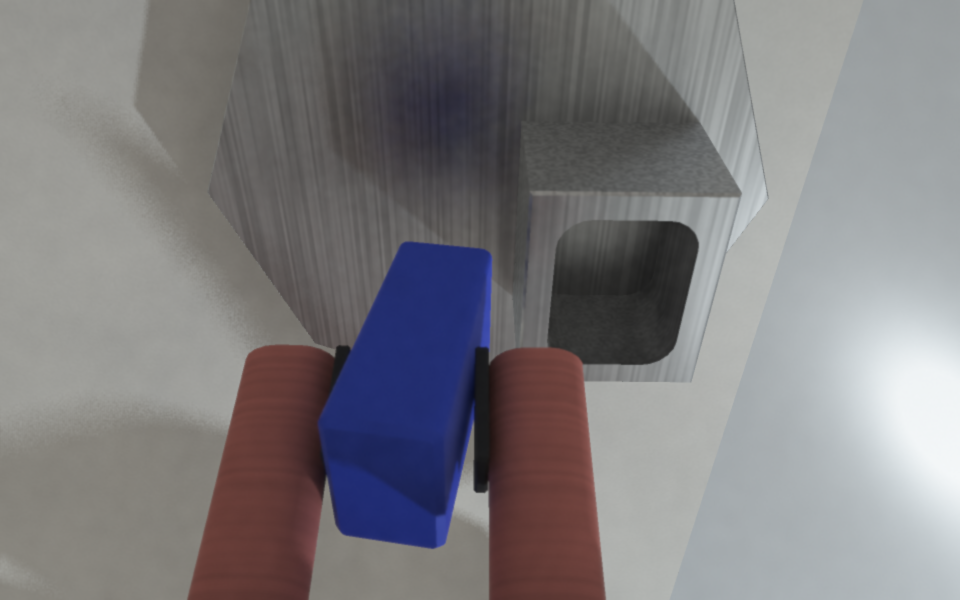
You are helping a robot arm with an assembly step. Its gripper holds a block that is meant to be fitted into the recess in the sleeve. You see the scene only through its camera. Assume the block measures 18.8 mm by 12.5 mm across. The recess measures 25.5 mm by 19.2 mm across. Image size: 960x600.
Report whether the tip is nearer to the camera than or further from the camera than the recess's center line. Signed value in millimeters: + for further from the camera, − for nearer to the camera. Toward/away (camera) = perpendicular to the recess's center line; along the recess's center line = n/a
-3.7
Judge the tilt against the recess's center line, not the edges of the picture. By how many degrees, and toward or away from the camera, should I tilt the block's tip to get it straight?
2.0 degrees, toward the camera.
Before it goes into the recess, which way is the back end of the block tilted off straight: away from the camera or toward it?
The back end is tilted 2.0° toward the camera.
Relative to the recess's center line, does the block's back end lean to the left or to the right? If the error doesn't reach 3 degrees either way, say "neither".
Left
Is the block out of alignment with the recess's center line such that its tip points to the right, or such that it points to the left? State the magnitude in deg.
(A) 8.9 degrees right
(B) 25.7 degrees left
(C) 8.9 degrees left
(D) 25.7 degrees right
A
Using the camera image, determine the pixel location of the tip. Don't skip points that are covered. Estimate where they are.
[447, 298]
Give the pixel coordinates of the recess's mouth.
[619, 298]
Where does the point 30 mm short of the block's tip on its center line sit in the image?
[392, 464]
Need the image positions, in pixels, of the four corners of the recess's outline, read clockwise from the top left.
[558, 219], [705, 221], [671, 365], [544, 363]
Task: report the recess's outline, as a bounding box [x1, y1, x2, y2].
[544, 219, 705, 365]
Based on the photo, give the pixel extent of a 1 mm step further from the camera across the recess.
5.6
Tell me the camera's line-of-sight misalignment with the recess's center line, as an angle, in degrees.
38.8 degrees
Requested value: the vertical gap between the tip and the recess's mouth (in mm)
1.1 mm
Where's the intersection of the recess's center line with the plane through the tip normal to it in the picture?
[620, 302]
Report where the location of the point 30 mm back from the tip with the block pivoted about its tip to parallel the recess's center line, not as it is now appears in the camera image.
[437, 470]
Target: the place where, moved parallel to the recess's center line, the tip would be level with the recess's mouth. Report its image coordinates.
[447, 293]
